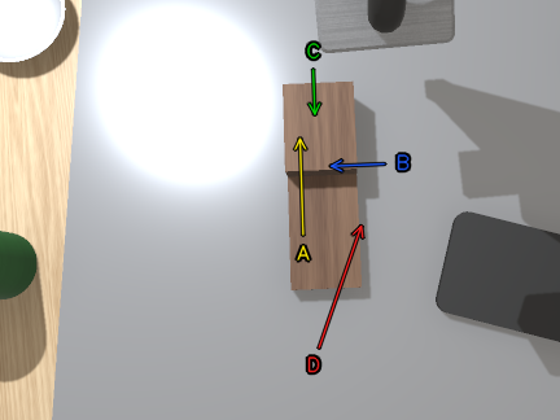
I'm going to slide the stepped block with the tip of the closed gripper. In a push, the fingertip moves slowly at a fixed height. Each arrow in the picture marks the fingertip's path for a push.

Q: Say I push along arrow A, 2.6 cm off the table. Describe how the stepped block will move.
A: It slides, and turns clockwise by about 10° (seen from above).
